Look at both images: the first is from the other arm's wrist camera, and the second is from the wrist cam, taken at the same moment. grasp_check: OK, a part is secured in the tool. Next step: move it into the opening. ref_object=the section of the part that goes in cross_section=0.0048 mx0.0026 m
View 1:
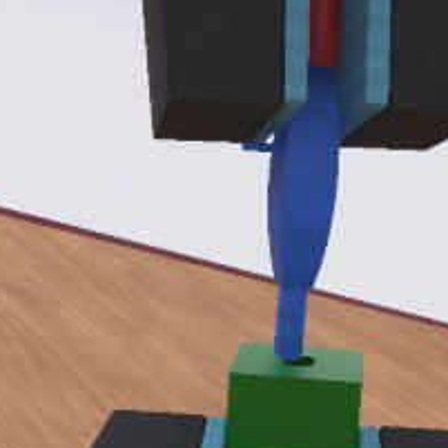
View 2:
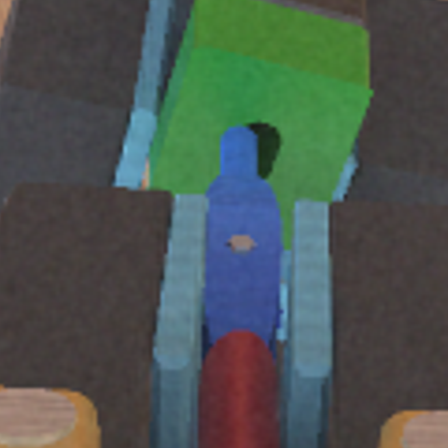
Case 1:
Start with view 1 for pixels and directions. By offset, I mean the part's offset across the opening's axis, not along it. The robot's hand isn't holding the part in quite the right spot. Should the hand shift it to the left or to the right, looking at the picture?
It should shift it to the right.

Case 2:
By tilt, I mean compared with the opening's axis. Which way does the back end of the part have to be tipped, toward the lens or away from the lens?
Toward the lens
